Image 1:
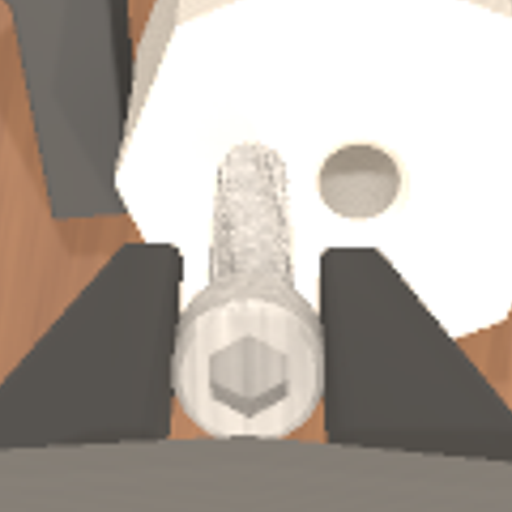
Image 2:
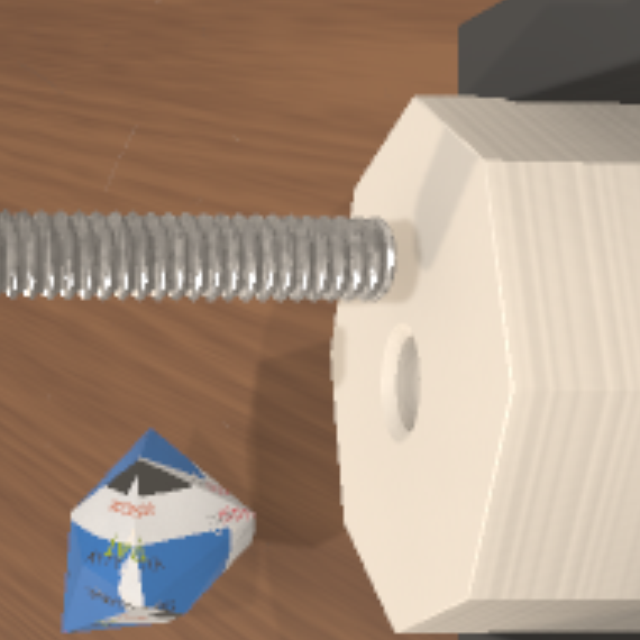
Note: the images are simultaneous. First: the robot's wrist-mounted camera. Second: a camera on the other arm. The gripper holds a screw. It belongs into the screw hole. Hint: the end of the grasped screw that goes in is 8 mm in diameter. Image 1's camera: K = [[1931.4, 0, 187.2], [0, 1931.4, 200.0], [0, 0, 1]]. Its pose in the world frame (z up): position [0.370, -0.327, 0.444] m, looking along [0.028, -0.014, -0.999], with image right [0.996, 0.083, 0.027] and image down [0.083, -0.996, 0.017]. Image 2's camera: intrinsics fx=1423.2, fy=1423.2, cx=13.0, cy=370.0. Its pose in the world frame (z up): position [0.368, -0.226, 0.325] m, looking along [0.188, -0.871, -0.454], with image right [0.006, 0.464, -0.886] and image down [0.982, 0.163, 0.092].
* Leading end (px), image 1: (252, 176)
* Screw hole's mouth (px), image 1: (359, 186)
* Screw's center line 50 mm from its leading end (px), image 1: (249, 343)
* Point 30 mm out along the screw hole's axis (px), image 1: (372, 319)
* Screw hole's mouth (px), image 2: (399, 383)
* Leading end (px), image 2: (378, 259)
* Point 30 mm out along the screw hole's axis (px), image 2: (86, 379)
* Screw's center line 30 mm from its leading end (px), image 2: (62, 255)
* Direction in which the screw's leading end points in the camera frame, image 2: [0.98, 0.00, 0.20]
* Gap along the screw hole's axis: 3.4 mm
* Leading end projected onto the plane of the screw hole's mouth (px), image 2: (414, 260)
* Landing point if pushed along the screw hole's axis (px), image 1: (252, 163)

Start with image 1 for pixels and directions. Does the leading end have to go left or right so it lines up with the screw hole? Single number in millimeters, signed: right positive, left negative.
+11.6

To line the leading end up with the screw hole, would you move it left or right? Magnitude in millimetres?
Right, 11.6 mm

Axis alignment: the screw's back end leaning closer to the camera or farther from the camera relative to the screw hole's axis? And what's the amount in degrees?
Closer, 8.5 deg

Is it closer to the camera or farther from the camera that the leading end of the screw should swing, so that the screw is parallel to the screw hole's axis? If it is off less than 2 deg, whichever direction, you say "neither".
Closer

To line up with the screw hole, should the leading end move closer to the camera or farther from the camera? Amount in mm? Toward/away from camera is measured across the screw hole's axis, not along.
Farther, 3.3 mm

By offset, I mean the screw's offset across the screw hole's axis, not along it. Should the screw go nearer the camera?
No

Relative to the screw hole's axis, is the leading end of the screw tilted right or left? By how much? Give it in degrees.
Left, 0.6 deg

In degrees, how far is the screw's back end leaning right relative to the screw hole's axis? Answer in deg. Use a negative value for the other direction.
+0.6

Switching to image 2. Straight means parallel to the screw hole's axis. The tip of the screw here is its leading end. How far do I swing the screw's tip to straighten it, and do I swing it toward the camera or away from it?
8.5°, toward the camera

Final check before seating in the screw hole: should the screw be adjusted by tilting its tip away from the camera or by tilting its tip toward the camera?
It should be adjusted by tilting its tip 8.5° toward the camera.
